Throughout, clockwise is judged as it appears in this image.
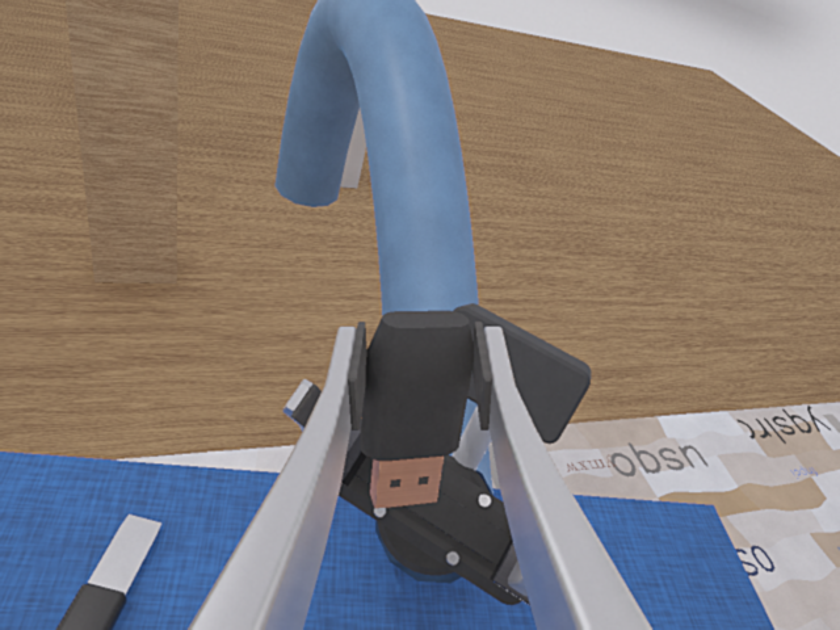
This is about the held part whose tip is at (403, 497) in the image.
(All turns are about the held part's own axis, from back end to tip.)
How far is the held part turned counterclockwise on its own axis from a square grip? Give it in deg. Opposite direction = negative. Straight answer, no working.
16
